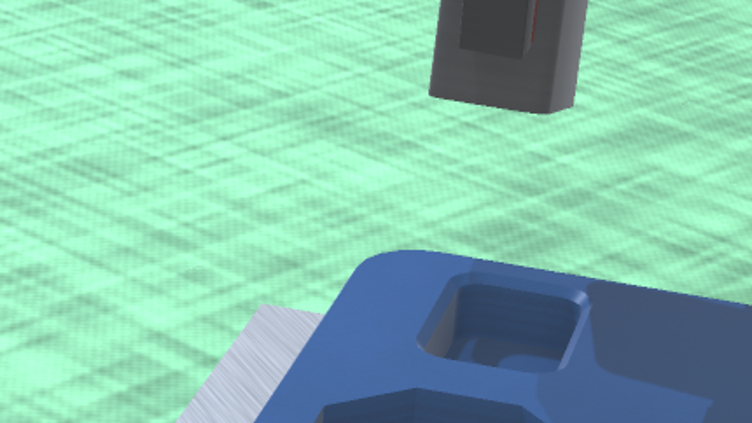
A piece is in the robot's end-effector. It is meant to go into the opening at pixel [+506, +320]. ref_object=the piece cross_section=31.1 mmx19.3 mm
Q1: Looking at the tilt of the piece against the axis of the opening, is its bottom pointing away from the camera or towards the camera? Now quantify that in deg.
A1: Towards, 15°
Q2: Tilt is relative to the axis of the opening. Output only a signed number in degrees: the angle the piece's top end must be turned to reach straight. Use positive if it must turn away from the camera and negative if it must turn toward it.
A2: -15
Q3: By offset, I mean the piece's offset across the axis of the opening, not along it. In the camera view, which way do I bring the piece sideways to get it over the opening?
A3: To the right
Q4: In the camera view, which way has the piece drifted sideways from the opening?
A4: To the left
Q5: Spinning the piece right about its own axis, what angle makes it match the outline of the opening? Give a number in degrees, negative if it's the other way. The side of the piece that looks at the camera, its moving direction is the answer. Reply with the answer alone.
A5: 1
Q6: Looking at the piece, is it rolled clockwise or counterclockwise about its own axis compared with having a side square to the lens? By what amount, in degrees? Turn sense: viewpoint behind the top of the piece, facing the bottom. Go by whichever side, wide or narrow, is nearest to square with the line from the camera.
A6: Clockwise, 10°
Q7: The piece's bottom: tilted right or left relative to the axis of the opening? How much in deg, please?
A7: Left, 2°
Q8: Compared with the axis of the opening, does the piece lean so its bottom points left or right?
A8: Left
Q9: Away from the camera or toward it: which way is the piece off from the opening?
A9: away
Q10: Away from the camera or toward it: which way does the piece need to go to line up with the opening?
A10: toward
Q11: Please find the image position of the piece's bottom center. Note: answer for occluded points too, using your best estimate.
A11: [502, 101]
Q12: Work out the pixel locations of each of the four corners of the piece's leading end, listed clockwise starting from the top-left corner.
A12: [423, 96], [462, 87], [576, 106], [546, 116]
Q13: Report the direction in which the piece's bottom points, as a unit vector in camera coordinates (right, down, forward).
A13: [-0.15, 0.97, 0.21]
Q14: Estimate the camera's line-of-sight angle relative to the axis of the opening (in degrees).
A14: 66°
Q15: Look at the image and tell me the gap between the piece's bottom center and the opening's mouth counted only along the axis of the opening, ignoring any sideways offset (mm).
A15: 29.7 mm
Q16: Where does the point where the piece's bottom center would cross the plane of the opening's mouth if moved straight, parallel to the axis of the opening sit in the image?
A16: [485, 273]
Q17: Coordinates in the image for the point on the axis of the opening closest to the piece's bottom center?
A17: [525, 143]
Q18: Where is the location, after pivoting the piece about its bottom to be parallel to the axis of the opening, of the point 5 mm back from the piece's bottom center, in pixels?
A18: [505, 71]
